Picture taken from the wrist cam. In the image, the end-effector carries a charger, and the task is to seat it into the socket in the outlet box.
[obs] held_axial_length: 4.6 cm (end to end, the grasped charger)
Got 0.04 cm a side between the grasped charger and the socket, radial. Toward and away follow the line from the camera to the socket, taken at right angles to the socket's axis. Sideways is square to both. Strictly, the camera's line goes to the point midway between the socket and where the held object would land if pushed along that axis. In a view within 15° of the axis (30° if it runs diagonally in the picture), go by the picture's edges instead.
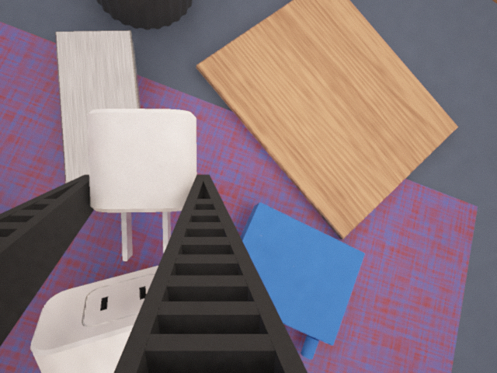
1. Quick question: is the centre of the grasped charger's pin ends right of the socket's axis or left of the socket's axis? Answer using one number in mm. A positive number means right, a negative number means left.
10.6
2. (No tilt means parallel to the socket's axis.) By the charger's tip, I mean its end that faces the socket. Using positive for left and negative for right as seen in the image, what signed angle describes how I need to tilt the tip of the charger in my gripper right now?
-13°
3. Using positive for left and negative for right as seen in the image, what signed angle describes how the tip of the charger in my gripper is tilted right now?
13°
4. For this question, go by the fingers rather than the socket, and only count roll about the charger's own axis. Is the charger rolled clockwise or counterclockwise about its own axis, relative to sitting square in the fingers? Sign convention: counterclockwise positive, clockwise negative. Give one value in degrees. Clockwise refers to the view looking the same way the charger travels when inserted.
4
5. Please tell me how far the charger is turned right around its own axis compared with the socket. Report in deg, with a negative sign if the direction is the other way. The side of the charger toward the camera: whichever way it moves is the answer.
-13
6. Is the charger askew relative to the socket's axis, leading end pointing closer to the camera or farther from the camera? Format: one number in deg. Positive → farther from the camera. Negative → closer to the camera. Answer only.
-14
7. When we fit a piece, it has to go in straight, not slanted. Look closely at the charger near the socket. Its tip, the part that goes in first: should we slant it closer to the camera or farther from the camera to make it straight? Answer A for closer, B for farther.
B
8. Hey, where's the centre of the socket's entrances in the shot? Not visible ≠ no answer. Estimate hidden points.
(123, 298)
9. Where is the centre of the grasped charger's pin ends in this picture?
(147, 258)
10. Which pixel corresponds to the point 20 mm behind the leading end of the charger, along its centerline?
(146, 196)
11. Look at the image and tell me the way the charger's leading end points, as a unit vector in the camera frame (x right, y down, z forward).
[0.00, 1.00, 0.08]
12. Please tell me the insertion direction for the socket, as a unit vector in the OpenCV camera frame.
[0.11, 0.92, 0.38]
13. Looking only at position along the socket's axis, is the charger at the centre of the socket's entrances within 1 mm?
no
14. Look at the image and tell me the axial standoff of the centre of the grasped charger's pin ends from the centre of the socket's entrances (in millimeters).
14.3
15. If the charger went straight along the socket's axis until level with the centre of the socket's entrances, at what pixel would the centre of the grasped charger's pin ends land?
(156, 293)
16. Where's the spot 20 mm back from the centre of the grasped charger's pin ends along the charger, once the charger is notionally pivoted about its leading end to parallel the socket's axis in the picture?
(133, 202)
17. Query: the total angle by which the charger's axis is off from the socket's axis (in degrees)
19
